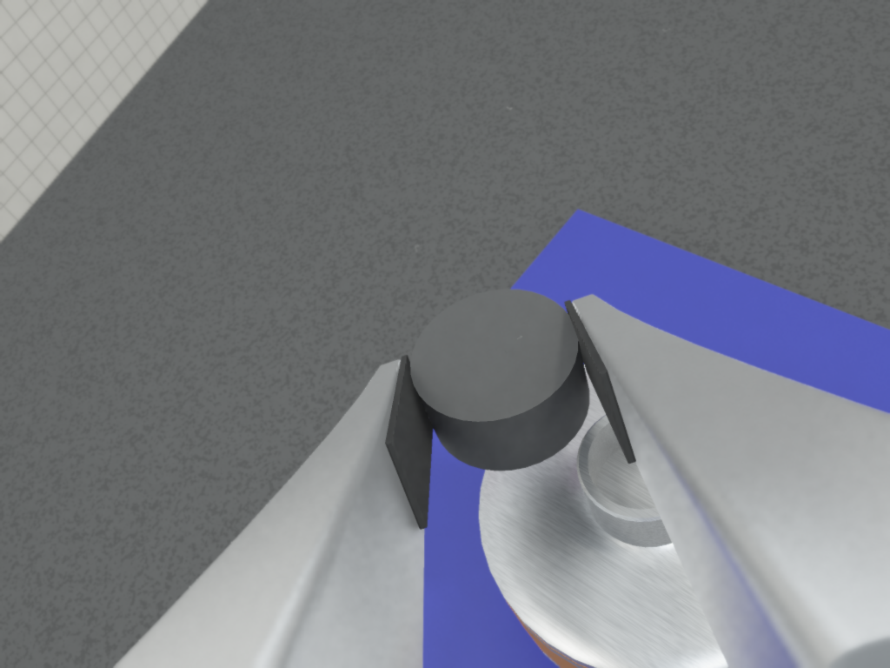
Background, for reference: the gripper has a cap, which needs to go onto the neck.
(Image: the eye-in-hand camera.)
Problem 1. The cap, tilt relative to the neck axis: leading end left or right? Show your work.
Leading end at (509, 403)
10 mm back along its center line: (499, 370)
If it were straight, that would be at (498, 375)
The difference has a component of 2.3 px right
At about 5.46 px/mm, that's 2.3 / 5.46 = 0.4 mm
Its upper end leans asin(0.4 / 10) = 2° that way, so its leading end points left
So: left
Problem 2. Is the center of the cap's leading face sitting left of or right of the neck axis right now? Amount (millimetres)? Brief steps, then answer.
Leading end at (509, 403), neck at (641, 459)
Gap along the axis ≈ 10.8 mm
Pushed straight on, it lands at (521, 430)
Its miss has a component of 104.5 px left
Scale that way ≈ 5.16 px/mm
Offset = 104.5 / 5.16 = 20.3 mm
So: left, 20.3 mm
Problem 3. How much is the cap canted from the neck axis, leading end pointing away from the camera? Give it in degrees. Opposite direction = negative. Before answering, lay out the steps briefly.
Leading end at (509, 403)
10 mm back along its center line: (499, 370)
If it were straight, that would be at (498, 375)
The difference has a component of 4.2 px away from the camera
At about 4.47 px/mm, that's 4.2 / 4.47 = 0.9 mm
Its upper end leans asin(0.9 / 10) = 5° that way, so its leading end points toward the camera
So: -5
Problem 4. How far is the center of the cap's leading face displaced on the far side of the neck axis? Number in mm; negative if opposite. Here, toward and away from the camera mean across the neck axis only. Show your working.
Leading end at (509, 403), neck at (641, 459)
Gap along the axis ≈ 10.8 mm
Pushed straight on, it lands at (521, 430)
Its miss has a component of 63.2 px away from the camera
Scale that way ≈ 4.54 px/mm
Offset = 63.2 / 4.54 = 13.9 mm
So: 13.9
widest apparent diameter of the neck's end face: 128 px
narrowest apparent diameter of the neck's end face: 113 px
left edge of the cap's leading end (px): (433, 425)
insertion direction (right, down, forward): [0.28, 0.57, 0.78]
